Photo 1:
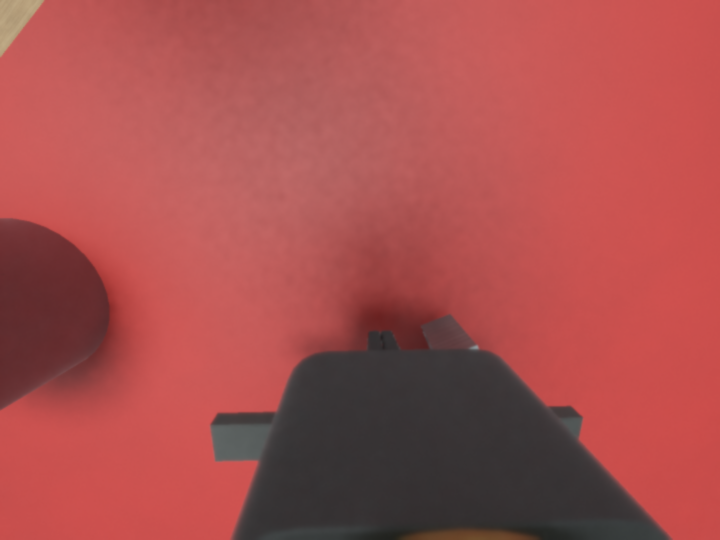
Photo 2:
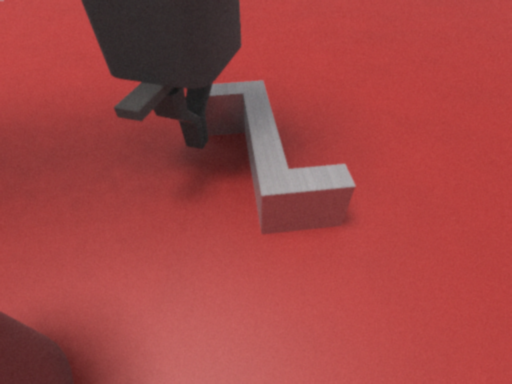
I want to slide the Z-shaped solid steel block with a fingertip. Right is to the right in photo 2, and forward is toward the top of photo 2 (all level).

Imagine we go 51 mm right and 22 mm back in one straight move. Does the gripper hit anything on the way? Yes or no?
Yes
